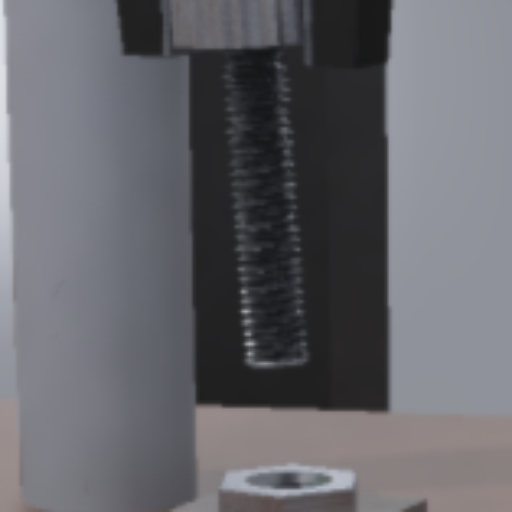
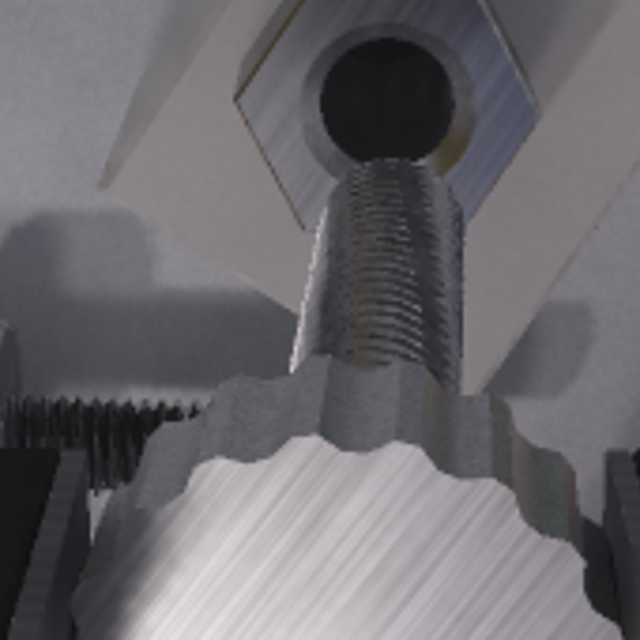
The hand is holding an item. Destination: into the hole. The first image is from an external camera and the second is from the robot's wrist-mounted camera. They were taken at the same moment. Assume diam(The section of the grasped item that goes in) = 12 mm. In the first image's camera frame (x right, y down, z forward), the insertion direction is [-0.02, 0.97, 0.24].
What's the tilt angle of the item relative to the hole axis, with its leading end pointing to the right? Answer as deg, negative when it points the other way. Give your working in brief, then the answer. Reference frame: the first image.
Leading end at [277, 362]
50 mm back along its center line: [256, 94]
If it were straight, that would be at [273, 94]
The difference has a component of 16.3 px to the left
At about 5.48 px/mm, that's 16.3 / 5.48 = 3.0 mm
Its back end leans asin(3.0 / 50) = 3° that way, so its leading end points to the right
Answer: 3

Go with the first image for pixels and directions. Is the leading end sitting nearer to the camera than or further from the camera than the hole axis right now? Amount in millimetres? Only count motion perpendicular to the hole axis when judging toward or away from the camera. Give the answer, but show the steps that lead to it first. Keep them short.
The first image: leading end at [277, 362], hole at [288, 479]
The second image: leading end at [392, 223], hole at [387, 109]
Let g be the gap along the axis, d the offset away from the first image's camera, and s the offset to the right in the first image
s ≈ -1.7 mm
In the first image it looks 22.1 mm out along the axis: 0.98 g + 0.2 d = 22.1
In the second image it looks 9.5 mm out along the axis: 0.27 g - 0.86 d - 0.43 s = 9.5
Solving: g = 23.1 mm, d = -2.9 mm
Answer: nearer, 2.9 mm
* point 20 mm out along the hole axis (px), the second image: [392, 174]
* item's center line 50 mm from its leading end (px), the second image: [361, 517]
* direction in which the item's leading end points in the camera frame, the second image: [0.06, -0.18, 0.98]
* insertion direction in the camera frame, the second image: [0.00, -0.16, 0.99]
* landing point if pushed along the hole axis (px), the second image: [387, 142]
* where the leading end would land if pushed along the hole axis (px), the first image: [279, 482]

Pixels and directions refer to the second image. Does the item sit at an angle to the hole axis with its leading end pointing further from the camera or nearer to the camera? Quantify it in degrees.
nearer, 1 deg
